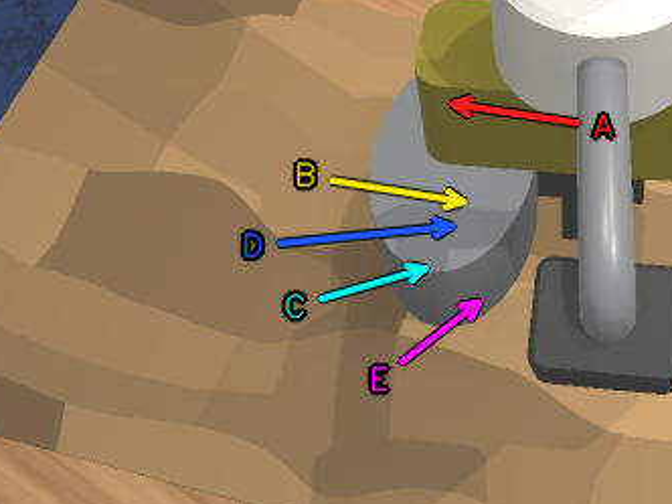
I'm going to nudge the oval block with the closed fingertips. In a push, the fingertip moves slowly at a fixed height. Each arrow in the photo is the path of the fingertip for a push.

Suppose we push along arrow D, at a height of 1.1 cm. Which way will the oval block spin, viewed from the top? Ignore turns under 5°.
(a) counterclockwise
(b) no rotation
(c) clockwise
a
